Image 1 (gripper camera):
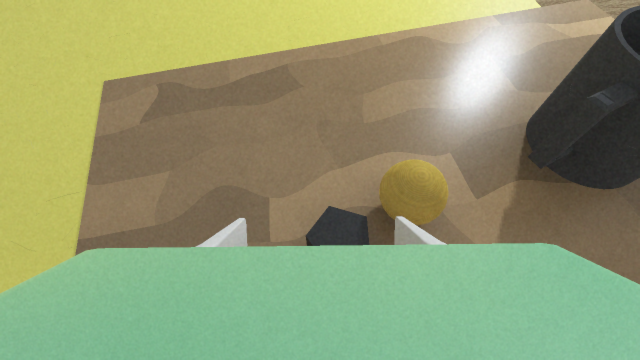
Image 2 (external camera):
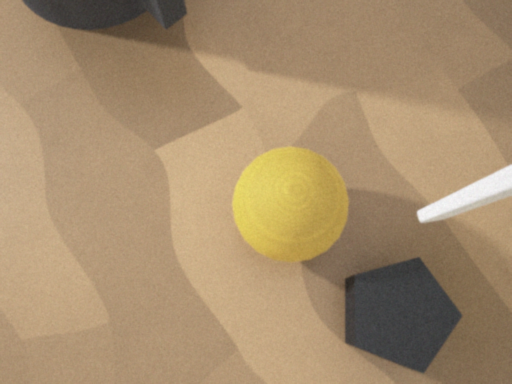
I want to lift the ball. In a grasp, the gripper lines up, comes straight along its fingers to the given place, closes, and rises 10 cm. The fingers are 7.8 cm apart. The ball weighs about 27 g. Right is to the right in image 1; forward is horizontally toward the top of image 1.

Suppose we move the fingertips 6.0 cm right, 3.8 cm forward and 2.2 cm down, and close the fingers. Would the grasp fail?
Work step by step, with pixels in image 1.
Open fingertips: (353, 190) and (472, 188)
Their height above the table: 2.8 cm
Way in: clear.
The fingers overlap it by 1.7 cm from their tips.
Width at the pads: 4.2 cm
Once gripped, the pads press on it about 15° from head-on.
Weight: about 27 g
Center of mass: (412, 192)
The pads can hold that.
Answer: No
